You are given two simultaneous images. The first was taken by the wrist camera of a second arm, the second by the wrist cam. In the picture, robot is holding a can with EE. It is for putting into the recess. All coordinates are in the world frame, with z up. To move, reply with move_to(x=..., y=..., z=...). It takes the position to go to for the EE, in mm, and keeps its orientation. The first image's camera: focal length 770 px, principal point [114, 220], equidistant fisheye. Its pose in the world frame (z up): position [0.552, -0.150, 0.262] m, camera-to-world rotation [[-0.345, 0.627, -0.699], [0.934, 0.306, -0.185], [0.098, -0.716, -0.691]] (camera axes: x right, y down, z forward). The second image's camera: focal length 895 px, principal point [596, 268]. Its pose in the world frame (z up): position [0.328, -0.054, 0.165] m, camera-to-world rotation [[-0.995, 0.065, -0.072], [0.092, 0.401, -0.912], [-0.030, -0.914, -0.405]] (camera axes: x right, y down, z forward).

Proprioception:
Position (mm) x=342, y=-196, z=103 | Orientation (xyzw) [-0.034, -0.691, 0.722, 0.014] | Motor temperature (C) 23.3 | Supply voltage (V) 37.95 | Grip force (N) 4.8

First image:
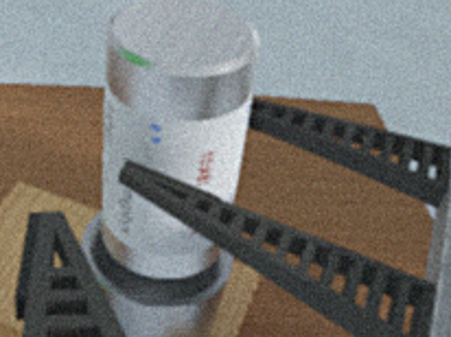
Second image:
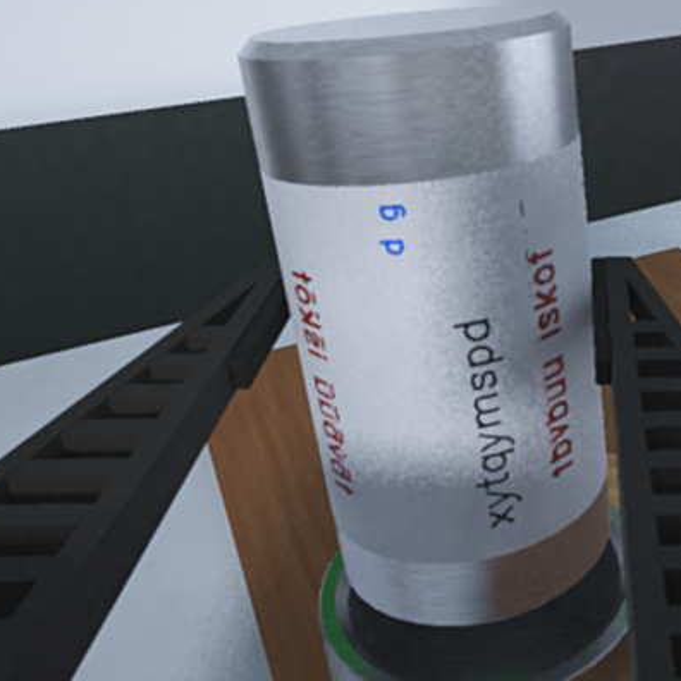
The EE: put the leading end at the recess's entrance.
move_to(x=342, y=-197, z=95)
